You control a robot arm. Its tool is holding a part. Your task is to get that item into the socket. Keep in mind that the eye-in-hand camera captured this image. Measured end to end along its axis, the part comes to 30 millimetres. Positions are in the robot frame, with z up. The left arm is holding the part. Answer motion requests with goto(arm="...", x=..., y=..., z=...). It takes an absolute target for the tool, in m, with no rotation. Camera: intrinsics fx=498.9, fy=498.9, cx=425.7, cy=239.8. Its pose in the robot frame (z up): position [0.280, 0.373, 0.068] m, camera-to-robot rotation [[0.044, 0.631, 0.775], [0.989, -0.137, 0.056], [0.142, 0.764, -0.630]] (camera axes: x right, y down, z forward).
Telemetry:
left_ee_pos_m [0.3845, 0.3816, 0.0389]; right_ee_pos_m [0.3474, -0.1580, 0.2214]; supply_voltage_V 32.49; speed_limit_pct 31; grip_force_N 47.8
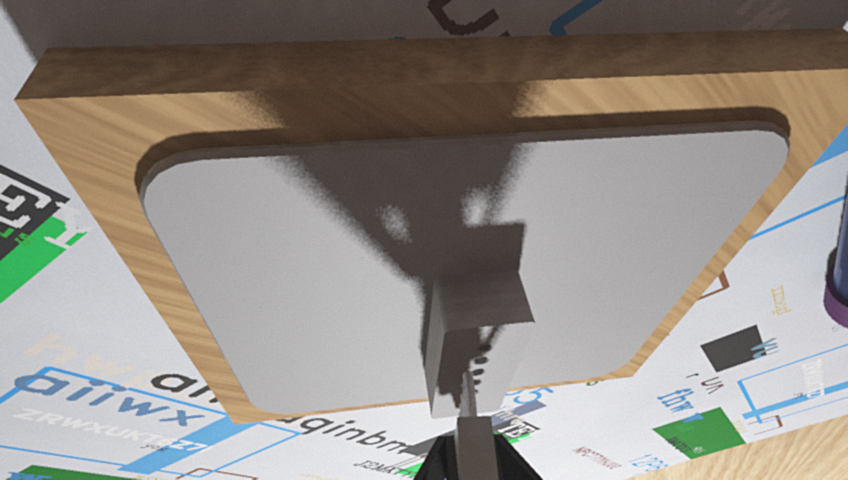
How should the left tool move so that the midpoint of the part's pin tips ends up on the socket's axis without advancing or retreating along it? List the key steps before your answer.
Now at [0.3845, 0.3816, 0.0389]
Move by [-0.0049, 0.0028, 0.0000]
x: 0.3845 - 0.0049 = 0.3796
y: 0.3816 + 0.0028 = 0.3844
z: 0.0389 + 0.0000 = 0.0389
Final answer: goto(arm="left", x=0.3796, y=0.3844, z=0.0389)

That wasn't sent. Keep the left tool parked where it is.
goto(arm="left", x=0.3845, y=0.3816, z=0.0389)
